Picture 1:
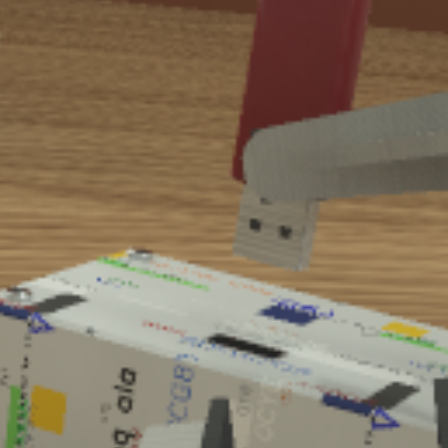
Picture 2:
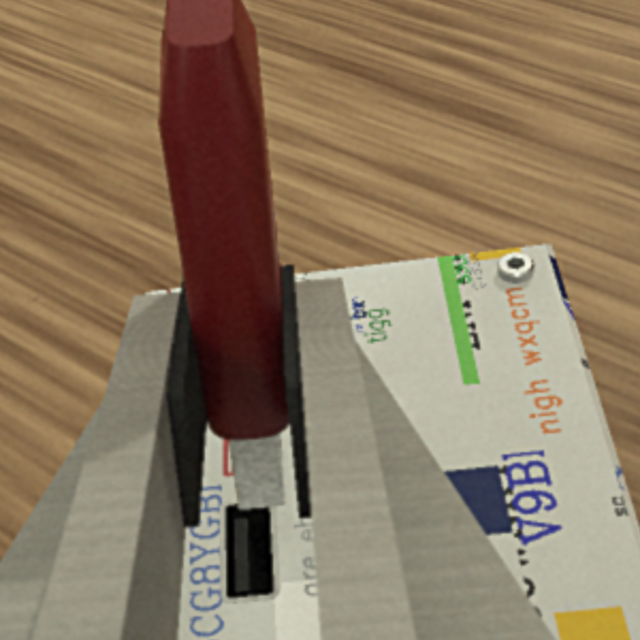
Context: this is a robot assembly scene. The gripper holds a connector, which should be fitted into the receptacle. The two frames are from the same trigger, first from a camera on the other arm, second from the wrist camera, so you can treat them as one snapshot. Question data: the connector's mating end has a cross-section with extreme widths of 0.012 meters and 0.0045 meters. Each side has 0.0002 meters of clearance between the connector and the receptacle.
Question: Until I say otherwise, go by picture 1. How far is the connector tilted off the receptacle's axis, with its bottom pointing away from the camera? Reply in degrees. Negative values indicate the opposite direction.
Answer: -2
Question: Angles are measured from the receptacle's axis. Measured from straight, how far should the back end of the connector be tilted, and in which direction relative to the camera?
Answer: 2°, toward the camera
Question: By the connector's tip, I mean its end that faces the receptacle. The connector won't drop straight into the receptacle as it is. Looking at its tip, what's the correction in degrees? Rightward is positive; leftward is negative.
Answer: +2°
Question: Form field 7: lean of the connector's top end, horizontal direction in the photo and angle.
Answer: Right, 2°
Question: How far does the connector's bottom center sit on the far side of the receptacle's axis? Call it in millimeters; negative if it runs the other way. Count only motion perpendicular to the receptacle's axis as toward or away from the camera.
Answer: 2.4
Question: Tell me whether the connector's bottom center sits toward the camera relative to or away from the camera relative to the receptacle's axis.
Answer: away
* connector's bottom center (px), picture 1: (270, 261)
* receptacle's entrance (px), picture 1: (245, 346)
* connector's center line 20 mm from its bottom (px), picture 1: (291, 139)
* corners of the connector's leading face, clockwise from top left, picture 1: (231, 254), (243, 250), (309, 268), (298, 272)
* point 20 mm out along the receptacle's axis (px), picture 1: (262, 227)
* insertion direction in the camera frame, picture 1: [-0.15, 0.94, 0.31]
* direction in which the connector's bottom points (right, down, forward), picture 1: [-0.17, 0.95, 0.28]
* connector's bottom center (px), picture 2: (259, 461)
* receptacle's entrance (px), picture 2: (248, 548)
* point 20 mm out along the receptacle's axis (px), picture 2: (221, 416)
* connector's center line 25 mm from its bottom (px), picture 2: (234, 268)
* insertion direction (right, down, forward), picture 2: [0.14, 0.76, 0.64]
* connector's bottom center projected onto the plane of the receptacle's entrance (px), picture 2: (277, 551)
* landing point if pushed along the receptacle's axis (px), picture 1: (258, 344)
